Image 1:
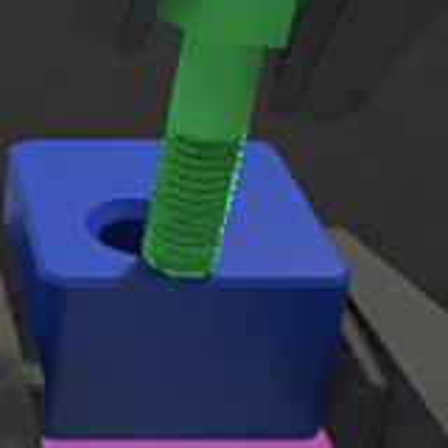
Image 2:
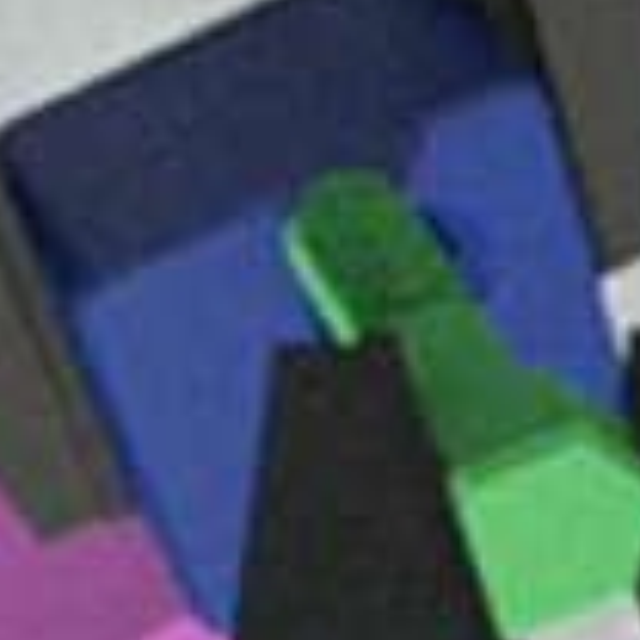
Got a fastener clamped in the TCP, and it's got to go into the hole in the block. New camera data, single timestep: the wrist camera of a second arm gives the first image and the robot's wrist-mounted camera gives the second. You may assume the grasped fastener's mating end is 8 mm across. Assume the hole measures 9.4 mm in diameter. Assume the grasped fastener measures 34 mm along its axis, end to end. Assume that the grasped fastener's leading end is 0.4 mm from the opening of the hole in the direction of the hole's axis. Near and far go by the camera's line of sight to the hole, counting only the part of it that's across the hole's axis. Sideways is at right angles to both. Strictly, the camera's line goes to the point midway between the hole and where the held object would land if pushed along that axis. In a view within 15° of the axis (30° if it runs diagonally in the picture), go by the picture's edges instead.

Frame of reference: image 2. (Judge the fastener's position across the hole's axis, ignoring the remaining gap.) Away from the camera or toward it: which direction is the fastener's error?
Toward the camera.
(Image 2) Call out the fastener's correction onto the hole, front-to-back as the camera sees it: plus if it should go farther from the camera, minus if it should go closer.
+7 mm
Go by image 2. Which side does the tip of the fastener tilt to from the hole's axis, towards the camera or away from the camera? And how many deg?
2 degrees away
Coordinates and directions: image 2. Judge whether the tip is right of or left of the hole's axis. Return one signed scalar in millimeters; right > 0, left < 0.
0
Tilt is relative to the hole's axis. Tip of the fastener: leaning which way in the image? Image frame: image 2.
Right
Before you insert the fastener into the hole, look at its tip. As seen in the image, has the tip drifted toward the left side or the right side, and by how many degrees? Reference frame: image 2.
The right side, 3 degrees
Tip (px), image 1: (178, 257)
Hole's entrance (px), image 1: (143, 226)
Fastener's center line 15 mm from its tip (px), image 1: (205, 134)
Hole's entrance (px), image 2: (402, 288)
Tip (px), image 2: (343, 222)
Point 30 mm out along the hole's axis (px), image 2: (620, 564)
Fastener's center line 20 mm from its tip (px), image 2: (457, 397)
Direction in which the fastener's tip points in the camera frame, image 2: [-0.16, -0.46, 0.87]
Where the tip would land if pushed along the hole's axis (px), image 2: (341, 219)
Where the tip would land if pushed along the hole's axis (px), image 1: (178, 261)
